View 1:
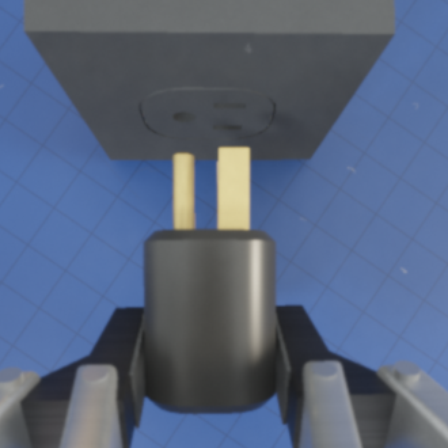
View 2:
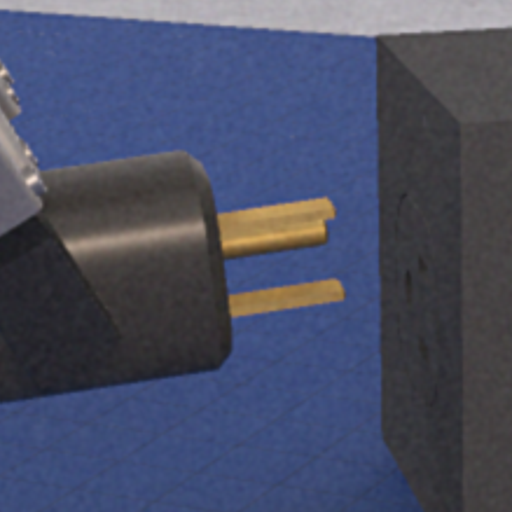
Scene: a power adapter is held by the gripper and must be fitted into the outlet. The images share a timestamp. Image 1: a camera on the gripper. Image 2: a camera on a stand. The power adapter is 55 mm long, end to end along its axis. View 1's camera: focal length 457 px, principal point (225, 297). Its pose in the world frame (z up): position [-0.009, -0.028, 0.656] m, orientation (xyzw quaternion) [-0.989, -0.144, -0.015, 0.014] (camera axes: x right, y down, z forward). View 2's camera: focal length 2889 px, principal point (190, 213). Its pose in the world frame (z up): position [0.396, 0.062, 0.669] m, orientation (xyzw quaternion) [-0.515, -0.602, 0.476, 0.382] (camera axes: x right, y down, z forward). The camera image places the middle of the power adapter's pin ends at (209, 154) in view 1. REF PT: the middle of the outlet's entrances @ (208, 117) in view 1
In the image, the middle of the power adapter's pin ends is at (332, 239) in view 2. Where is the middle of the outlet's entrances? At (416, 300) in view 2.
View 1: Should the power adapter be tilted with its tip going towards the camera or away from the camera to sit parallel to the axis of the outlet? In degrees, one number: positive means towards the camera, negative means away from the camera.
-5.3
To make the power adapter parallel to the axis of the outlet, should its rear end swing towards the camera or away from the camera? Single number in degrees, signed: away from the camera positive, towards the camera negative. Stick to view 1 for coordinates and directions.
-5.3
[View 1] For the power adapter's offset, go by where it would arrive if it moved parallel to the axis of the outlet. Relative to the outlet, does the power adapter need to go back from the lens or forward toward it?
Back from the lens, 10 mm.
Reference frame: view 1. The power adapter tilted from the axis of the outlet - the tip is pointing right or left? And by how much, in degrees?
right, 0.5 degrees
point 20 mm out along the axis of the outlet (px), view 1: (209, 197)
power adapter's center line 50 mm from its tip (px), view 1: (210, 373)
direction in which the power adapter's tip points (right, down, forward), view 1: [0.00, -1.00, -0.07]
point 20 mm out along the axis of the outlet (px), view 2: (286, 308)
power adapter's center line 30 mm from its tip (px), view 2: (135, 269)
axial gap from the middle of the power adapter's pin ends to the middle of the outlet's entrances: 13 mm
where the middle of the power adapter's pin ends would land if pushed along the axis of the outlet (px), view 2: (416, 234)
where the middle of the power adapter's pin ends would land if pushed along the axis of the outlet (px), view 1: (208, 97)
